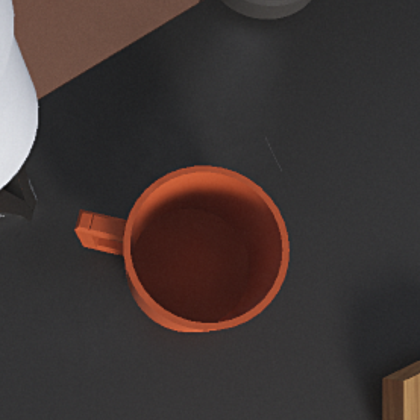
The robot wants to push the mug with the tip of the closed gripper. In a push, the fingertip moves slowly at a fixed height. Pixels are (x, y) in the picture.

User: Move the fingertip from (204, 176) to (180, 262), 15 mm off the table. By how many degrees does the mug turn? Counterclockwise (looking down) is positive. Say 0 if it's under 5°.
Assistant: 0
